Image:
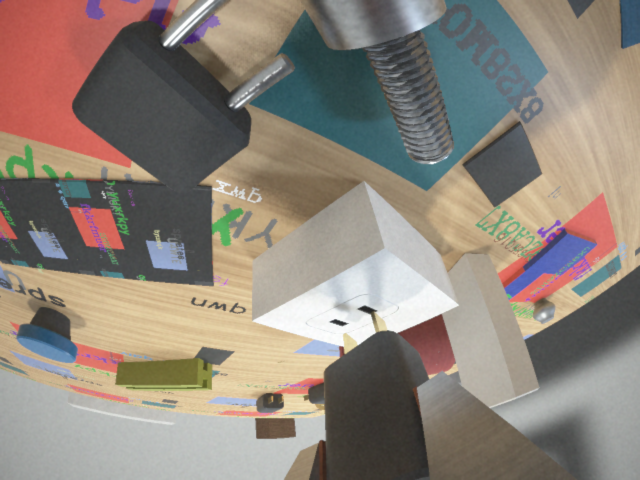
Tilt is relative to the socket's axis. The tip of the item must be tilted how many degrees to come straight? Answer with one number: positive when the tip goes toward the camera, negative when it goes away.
+31°
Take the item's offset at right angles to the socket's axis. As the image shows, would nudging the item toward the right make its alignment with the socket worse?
Yes
